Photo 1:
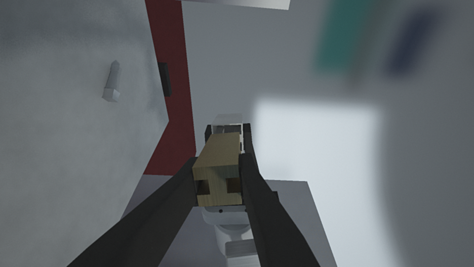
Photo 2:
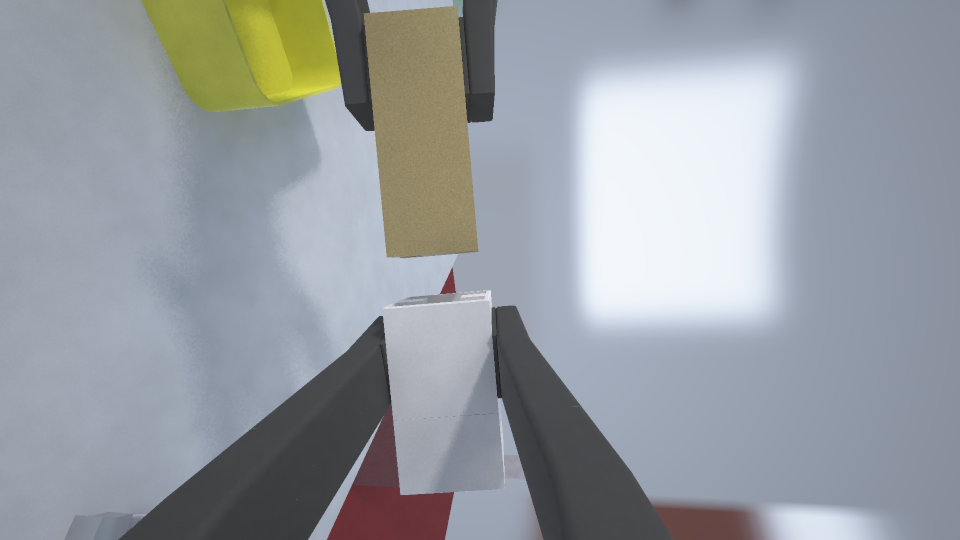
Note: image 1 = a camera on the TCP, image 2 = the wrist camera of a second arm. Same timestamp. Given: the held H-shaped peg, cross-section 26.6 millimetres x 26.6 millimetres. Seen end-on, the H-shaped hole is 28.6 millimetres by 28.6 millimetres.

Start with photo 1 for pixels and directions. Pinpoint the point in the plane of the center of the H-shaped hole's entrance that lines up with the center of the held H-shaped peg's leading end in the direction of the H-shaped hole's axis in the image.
(227, 141)
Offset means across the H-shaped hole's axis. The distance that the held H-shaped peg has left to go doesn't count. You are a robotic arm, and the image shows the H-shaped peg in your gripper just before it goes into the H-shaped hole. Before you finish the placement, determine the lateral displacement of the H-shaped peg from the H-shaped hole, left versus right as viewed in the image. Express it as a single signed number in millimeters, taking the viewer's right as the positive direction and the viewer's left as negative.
+1 mm
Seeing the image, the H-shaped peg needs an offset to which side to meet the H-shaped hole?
The left
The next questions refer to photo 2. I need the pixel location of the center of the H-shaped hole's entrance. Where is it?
(443, 297)
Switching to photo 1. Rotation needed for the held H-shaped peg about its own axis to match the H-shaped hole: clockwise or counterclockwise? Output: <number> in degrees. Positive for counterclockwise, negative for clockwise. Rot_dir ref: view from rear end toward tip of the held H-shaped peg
-3
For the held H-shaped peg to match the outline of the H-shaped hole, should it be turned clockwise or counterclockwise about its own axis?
clockwise
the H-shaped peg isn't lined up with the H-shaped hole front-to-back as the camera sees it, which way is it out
back, away from the camera
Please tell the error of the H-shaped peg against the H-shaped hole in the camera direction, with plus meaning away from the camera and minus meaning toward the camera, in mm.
+3 mm
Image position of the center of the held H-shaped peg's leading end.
(226, 146)
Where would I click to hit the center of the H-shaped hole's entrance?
(227, 138)
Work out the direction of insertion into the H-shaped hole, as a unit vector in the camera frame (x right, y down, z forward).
[0.02, -0.29, 0.96]
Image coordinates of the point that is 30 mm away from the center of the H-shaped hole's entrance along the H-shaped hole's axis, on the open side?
(225, 149)
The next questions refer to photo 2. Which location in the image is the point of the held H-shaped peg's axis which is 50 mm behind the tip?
(423, 98)
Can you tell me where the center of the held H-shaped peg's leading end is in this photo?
(437, 254)
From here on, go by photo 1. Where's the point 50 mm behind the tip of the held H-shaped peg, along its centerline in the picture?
(221, 171)
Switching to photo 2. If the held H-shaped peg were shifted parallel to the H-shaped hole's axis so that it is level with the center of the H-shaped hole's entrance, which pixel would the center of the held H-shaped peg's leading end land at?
(441, 298)
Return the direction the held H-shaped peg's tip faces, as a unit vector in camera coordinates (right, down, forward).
[0.09, 1.00, 0.04]
